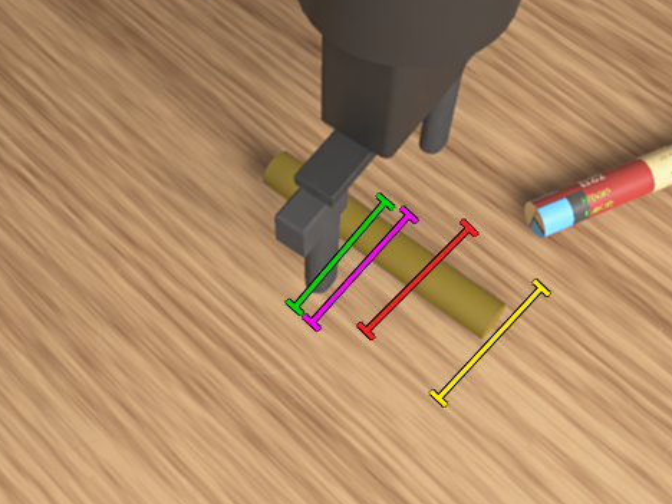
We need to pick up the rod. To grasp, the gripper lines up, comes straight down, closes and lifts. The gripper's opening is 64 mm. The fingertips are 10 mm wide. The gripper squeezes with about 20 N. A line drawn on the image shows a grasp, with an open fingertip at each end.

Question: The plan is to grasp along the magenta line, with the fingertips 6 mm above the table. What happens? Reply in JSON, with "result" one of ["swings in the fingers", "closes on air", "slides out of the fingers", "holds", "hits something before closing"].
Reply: {"result": "holds"}
